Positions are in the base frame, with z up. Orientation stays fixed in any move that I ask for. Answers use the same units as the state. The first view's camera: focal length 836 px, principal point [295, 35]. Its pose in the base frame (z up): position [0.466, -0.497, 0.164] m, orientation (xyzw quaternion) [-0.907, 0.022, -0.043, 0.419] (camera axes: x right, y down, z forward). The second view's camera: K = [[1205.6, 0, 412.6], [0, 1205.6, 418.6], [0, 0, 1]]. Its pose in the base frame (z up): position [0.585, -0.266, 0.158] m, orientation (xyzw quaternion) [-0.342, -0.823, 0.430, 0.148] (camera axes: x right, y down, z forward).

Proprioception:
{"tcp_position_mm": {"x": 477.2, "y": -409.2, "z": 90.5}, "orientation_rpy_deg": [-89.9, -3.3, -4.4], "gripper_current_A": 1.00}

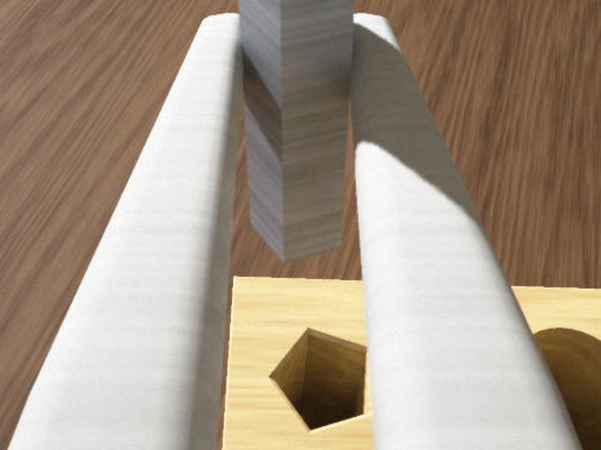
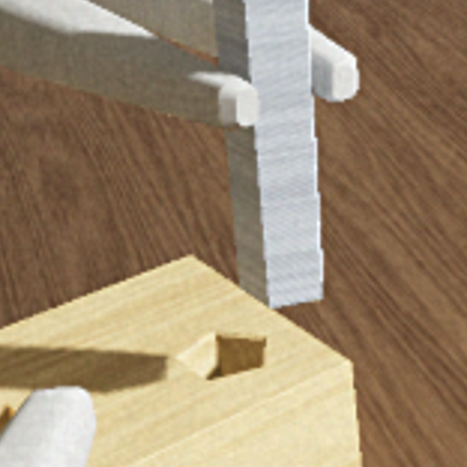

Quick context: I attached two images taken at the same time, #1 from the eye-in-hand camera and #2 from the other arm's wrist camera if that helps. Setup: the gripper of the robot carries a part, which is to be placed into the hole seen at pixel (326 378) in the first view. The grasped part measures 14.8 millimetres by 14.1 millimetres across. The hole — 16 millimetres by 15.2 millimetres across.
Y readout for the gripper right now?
-409.2 mm
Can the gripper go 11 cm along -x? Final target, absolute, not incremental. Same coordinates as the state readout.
{"x": 367.2, "y": -409.2, "z": 90.5}
